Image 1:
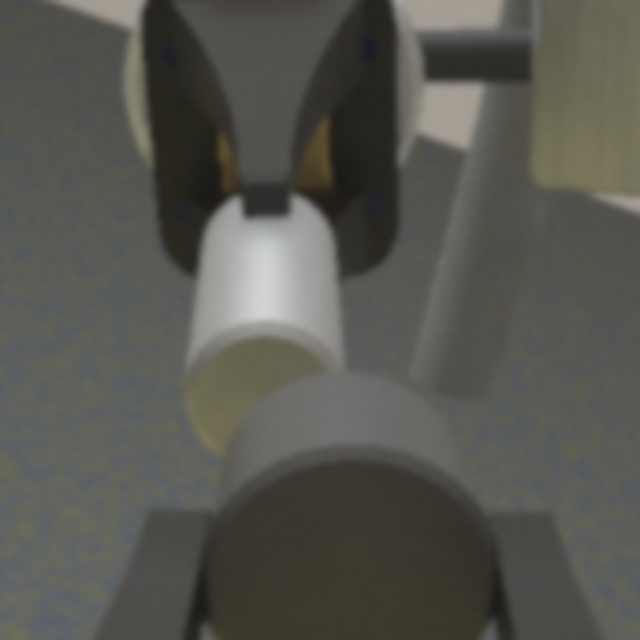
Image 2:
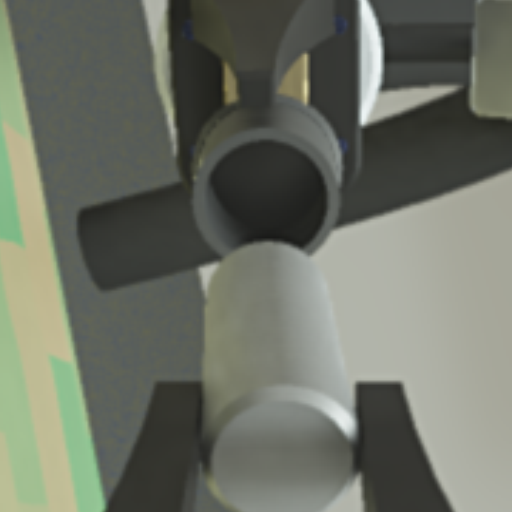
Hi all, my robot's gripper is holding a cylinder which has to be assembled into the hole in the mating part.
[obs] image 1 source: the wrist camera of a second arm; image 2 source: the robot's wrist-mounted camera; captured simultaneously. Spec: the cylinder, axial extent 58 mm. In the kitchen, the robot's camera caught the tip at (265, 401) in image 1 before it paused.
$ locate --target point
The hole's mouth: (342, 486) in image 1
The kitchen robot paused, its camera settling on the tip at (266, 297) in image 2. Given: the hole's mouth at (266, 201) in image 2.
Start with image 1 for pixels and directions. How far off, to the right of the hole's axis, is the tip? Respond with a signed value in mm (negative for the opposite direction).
-9.3

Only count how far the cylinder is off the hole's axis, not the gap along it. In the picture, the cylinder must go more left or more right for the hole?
More right

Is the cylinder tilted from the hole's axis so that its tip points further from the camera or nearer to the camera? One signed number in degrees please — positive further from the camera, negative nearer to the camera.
3
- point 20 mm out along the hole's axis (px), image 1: (336, 418)
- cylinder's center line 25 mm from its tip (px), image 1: (267, 328)
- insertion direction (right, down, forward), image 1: [0.04, 0.49, -0.87]
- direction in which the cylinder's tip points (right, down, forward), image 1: [0.04, 0.53, -0.84]
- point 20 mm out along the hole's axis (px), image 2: (264, 236)
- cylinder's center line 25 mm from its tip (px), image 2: (272, 357)
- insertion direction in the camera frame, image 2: [0.00, -0.48, 0.88]
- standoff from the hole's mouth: 25.9 mm
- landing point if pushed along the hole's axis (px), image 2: (268, 246)
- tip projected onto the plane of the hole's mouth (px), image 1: (263, 487)
